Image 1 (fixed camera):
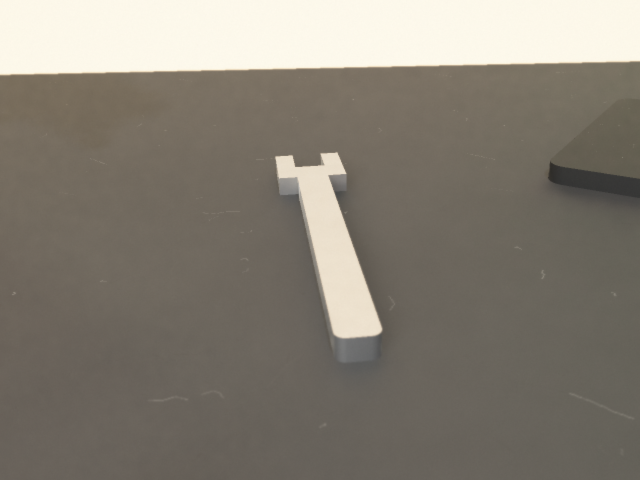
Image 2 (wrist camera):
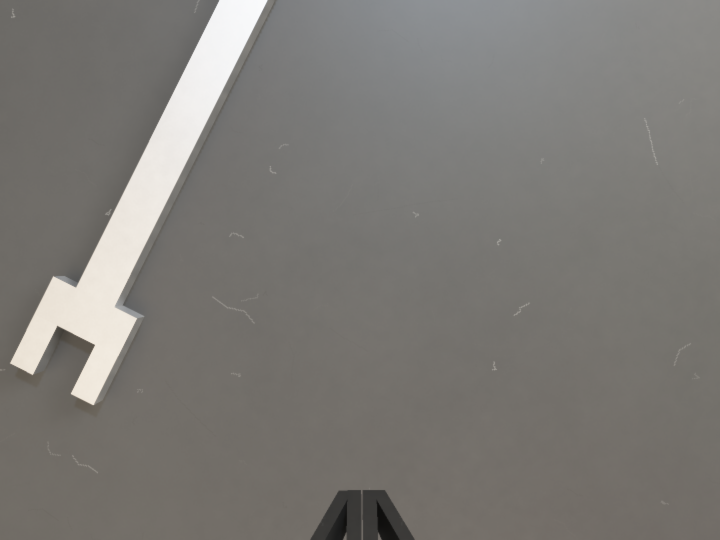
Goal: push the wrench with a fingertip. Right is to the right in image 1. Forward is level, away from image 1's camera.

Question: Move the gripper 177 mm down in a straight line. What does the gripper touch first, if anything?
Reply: The table
